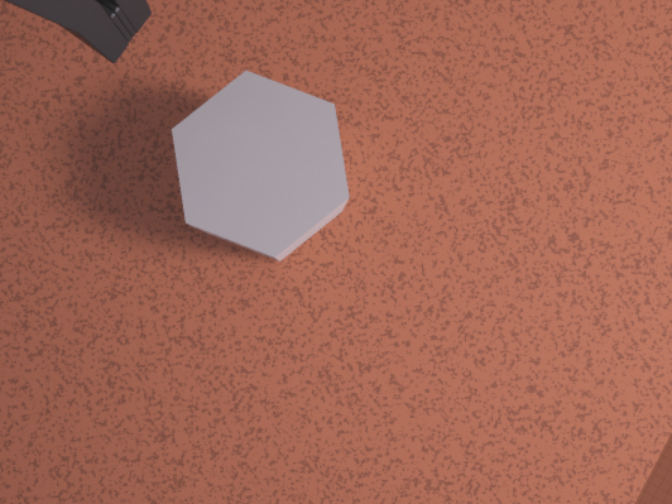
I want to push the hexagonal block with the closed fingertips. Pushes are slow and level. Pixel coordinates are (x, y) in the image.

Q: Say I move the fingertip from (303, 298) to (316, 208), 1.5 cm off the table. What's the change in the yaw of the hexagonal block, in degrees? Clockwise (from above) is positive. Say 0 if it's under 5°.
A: -26
